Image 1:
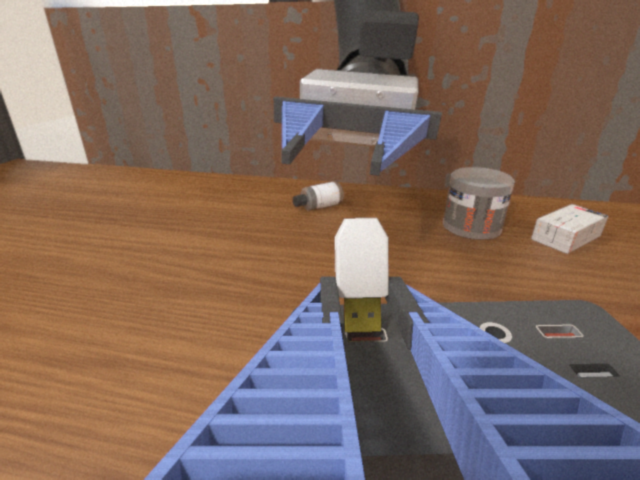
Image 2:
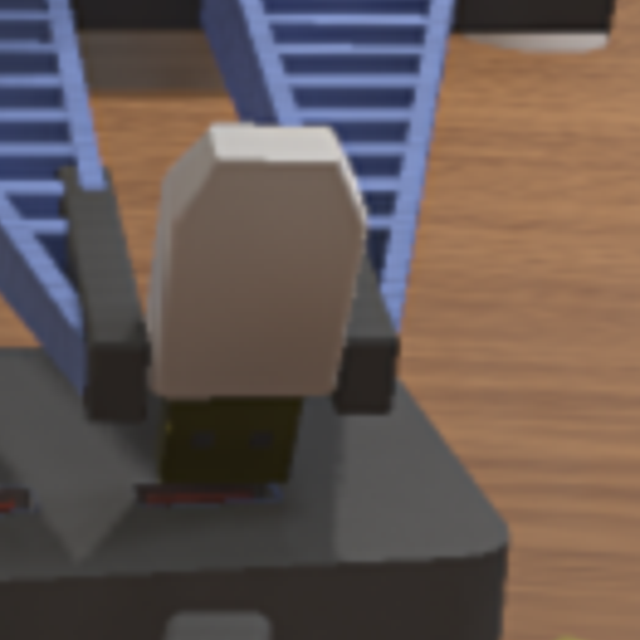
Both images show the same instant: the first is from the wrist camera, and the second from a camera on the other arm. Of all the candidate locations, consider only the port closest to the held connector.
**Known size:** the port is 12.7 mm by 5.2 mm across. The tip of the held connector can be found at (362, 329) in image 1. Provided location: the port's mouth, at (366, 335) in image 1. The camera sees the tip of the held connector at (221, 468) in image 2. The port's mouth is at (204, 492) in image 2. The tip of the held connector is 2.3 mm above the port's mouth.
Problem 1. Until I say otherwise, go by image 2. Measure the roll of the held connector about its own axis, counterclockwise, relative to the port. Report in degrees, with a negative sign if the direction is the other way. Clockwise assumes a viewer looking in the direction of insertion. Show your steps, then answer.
Across its tip, its midline runs from (155, 468) to (285, 467)
Matched to the port, that would run from (156, 469) to (285, 466)
So it's rolled about 2° clockwise
Answer: -2
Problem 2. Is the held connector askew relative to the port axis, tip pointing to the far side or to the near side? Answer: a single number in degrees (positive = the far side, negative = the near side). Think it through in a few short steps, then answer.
If it were straight, the held connector would be seen about 68° from end-on
It's seen about 47° from end-on
Its tail end leans 68 - 47 = 21° to the near side, so its tip points to the far side
Answer: 21
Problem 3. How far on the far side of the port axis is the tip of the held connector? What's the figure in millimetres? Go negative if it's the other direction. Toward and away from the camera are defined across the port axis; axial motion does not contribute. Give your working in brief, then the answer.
Image 2: tip at (221, 468), port at (204, 492)
Image 1: tip at (362, 329), port at (366, 335)
Let g be the gap along the axis, d the offset away from image 2's camera, and s the offset to the right in image 2
s ≈ 1.4 mm
In image 2 it looks 2.2 mm out along the axis: 0.92 g + 0.39 d = 2.2
In image 1 it looks 1.6 mm out along the axis: 0.74 g - 0.67 d - 0.01 s = 1.6
Solving: g = 2.3 mm, d = 0.2 mm
Answer: 0.2
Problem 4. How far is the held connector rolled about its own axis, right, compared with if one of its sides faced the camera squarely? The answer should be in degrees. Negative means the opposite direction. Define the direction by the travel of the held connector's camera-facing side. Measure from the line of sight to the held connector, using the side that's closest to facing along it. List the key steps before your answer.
Across its tip, its midline runs from (155, 468) to (285, 467)
Square to the camera, that would run from (155, 457) to (286, 478)
So it's rolled about 14° right
Answer: 14
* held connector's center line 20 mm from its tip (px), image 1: (361, 270)
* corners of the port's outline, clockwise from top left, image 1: (346, 330), (383, 329), (386, 340), (348, 341)
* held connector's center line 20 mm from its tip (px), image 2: (248, 300)
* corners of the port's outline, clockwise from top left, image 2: (131, 484), (266, 478), (278, 500), (140, 506)
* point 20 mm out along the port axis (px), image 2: (212, 284)
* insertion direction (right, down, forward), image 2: [-0.06, 0.94, 0.33]
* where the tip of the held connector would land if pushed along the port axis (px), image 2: (220, 491)
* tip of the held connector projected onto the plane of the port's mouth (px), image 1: (361, 335)
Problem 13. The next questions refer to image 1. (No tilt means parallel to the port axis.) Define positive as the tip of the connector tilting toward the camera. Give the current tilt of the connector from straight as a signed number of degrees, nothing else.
21
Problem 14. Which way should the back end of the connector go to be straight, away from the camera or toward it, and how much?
Toward the camera, 21 degrees.
